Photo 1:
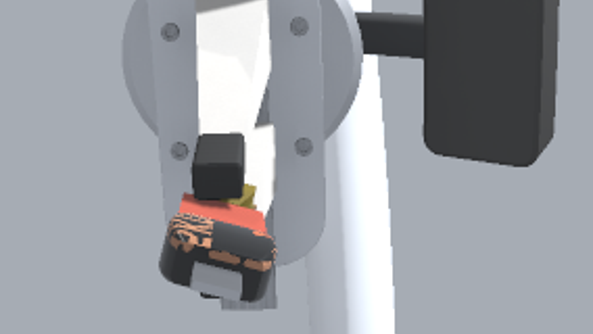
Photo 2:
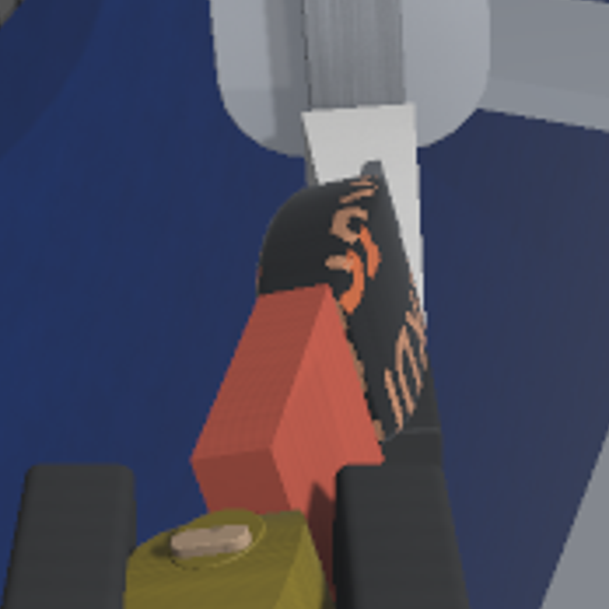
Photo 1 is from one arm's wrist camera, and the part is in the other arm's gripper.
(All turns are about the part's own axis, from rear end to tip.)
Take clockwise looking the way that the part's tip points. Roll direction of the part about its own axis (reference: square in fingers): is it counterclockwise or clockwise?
Counterclockwise

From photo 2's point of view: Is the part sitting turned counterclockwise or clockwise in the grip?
Counterclockwise
